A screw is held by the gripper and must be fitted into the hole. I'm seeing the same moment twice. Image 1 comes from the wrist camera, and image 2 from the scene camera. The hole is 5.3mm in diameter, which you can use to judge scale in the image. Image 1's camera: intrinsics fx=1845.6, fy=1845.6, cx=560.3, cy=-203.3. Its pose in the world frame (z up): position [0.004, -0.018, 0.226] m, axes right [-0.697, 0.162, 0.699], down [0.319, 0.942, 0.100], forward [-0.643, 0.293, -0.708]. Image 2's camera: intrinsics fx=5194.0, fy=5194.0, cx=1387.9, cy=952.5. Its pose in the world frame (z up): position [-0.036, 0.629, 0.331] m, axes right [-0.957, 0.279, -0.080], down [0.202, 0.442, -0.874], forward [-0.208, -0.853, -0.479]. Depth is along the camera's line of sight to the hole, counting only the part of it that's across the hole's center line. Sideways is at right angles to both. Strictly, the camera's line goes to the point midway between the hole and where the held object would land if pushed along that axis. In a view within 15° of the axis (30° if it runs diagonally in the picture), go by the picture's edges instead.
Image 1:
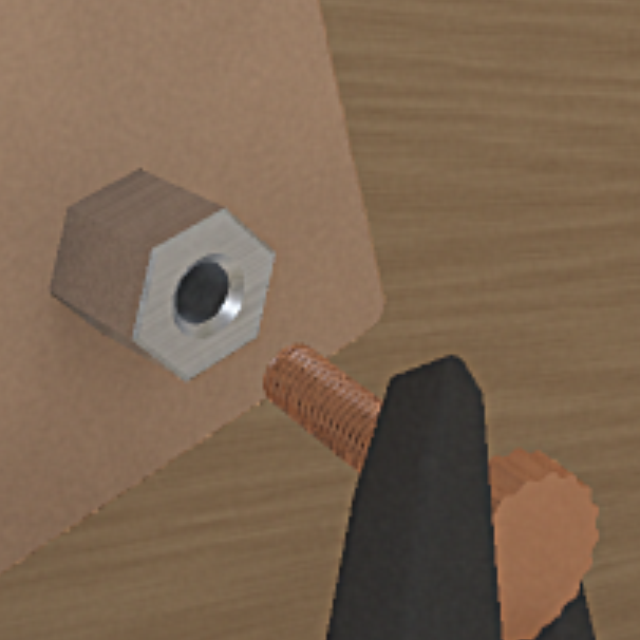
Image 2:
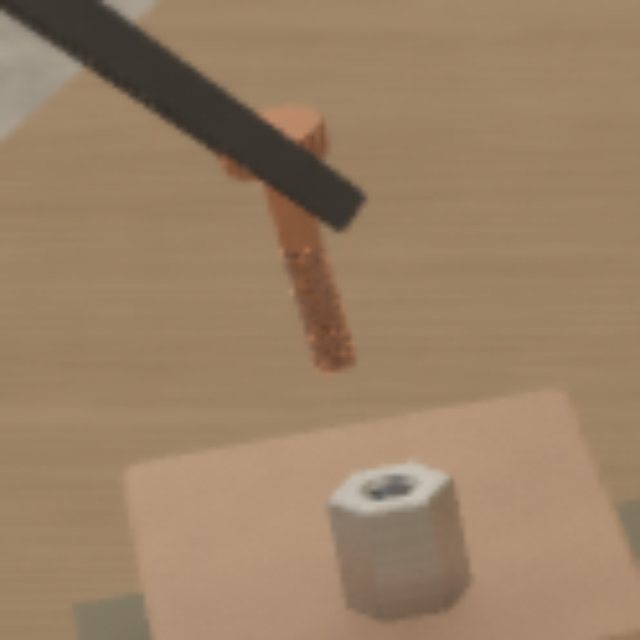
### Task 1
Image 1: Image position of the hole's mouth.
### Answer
[208, 296]

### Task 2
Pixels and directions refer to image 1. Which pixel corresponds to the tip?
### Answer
[289, 372]

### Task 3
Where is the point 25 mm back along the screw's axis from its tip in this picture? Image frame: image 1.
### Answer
[489, 529]

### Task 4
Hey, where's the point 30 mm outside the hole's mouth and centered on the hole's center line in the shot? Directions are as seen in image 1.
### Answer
[441, 416]

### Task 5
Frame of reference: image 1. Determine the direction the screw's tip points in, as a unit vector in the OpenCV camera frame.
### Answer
[-0.64, -0.19, 0.74]

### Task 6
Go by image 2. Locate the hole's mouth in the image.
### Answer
[389, 486]

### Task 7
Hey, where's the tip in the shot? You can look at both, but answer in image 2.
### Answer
[336, 363]

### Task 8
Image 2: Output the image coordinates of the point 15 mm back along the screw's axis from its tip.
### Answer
[302, 245]

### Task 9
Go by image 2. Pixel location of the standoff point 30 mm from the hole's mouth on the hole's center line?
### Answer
[343, 242]

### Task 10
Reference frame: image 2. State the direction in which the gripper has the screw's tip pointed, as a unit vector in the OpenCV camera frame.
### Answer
[0.15, 0.82, 0.55]

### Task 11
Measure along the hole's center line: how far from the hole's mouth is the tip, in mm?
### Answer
15.8 mm

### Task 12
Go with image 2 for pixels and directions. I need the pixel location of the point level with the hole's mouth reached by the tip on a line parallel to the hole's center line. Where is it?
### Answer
[360, 490]

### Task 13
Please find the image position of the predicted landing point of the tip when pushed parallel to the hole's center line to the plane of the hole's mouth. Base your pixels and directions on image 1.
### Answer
[175, 311]

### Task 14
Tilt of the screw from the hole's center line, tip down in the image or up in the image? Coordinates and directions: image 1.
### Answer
Up

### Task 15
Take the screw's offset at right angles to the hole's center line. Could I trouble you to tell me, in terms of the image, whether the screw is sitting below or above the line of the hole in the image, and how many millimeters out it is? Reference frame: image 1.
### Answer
Below, 2.3 mm

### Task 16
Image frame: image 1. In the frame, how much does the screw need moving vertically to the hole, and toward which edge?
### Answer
2.3 mm, toward the top edge

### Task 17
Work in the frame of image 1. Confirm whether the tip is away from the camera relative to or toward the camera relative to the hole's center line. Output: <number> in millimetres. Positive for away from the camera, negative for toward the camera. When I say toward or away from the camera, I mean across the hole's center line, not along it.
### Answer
-2.3

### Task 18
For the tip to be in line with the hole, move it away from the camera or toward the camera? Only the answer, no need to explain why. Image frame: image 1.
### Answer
Away

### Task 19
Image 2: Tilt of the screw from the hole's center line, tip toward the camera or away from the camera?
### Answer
Away
